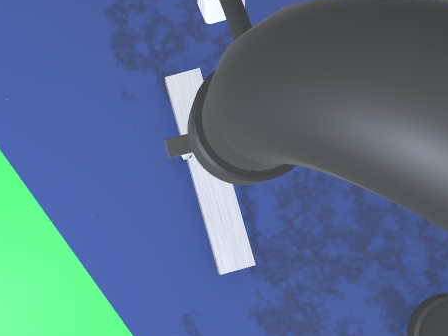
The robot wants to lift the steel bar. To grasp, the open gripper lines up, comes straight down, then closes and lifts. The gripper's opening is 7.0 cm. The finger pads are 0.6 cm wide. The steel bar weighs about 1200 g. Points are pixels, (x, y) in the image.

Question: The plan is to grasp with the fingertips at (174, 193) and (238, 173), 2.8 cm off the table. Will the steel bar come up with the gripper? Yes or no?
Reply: No
